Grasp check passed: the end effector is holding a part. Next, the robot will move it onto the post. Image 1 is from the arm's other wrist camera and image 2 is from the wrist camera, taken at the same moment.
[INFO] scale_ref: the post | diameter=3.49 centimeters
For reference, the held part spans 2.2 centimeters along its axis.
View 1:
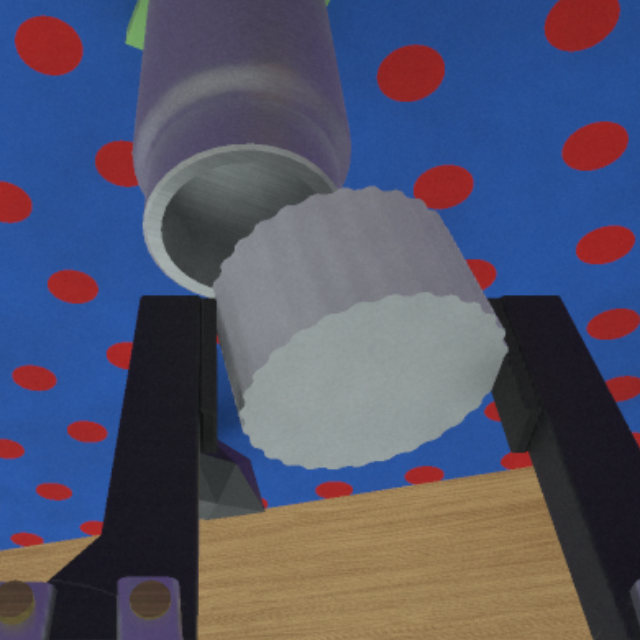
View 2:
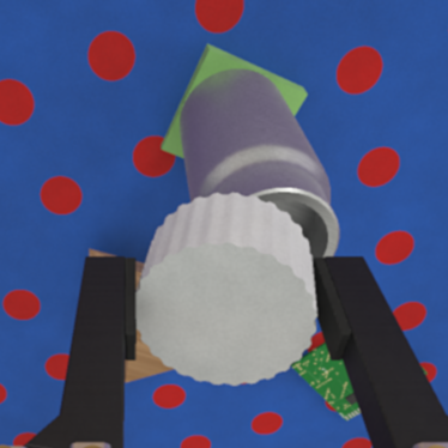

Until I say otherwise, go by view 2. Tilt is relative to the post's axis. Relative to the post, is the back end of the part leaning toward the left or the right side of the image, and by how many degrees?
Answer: Toward the left side, 10 degrees
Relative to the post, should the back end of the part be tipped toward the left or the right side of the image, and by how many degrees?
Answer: Toward the right side, 10 degrees
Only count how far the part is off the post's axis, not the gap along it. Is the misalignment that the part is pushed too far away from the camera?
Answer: No
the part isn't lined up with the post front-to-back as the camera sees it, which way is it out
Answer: forward, toward the camera
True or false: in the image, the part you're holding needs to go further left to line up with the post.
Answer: False
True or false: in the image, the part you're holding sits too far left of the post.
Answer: True
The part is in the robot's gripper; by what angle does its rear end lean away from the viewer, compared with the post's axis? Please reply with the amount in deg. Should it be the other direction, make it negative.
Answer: -5
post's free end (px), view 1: (244,232)
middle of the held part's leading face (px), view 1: (331,285)
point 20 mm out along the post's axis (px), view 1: (247,315)
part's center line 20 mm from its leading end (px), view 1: (369,378)
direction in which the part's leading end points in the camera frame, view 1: [-0.19, -0.74, 0.65]
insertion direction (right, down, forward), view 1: [0.00, -0.73, 0.68]
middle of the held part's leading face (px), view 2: (228,264)
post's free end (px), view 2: (274,246)
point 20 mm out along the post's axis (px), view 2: (290,292)
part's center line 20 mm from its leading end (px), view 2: (222,313)
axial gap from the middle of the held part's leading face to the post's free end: 11.3 mm
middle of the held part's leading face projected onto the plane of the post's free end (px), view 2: (223,240)
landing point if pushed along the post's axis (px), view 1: (325,240)
